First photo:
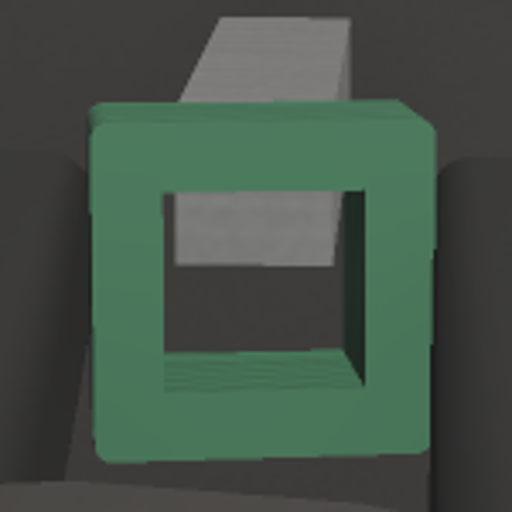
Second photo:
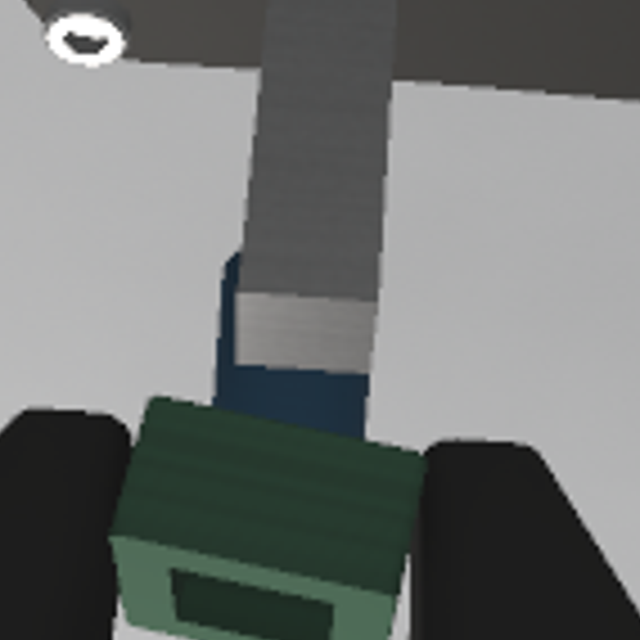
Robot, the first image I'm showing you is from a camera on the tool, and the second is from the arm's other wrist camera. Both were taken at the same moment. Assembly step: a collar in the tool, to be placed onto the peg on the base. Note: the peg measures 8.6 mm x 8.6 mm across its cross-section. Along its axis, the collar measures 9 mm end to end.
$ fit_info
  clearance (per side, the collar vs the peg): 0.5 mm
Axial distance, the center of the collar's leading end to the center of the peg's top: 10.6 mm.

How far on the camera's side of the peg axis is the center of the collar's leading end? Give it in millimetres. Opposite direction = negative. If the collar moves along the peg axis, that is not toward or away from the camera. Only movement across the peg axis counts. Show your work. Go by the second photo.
The second photo: leading end at (286, 475), peg at (305, 334)
The first photo: leading end at (249, 260), peg at (253, 189)
Let g be the gap along the axis, d the offset away from the second photo's camera, and s the offset to the right in the second photo
s ≈ -0.5 mm
In the second photo it looks 8.4 mm out along the axis: 0.85 g + 0.52 d = 8.4
In the first photo it looks 3.5 mm out along the axis: 0.24 g - 0.94 d + 0.26 s = 3.5
Solving: g = 10.6 mm, d = -1.2 mm
=> 1.2

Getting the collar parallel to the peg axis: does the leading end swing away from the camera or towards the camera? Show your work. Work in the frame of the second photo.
If it were straight, the collar would be seen about 63° from end-on
It's seen about 68° from end-on
Its tail end leans 68 - 63 = 5° away from the camera, so its leading end points towards the camera
=> away

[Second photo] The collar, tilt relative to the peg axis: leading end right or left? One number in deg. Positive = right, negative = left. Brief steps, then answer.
Leading end at (286, 475)
10 mm back along its center line: (247, 632)
If it were straight, that would be at (274, 630)
The difference has a component of 26.8 px left
At about 17.45 px/mm, that's 26.8 / 17.45 = 1.5 mm
Its tail end leans asin(1.5 / 10) = 9° that way, so its leading end points right
=> 9
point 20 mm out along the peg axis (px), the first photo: (224, 288)
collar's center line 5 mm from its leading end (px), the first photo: (258, 277)
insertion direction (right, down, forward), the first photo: [0.01, -0.26, 0.96]
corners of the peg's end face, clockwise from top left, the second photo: (237, 291), (378, 302), (370, 373), (236, 364)
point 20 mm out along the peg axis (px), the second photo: (282, 629)
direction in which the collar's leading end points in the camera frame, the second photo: [0.21, -0.91, 0.36]
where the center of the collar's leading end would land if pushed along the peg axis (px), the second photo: (298, 323)
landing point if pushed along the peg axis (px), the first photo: (262, 209)
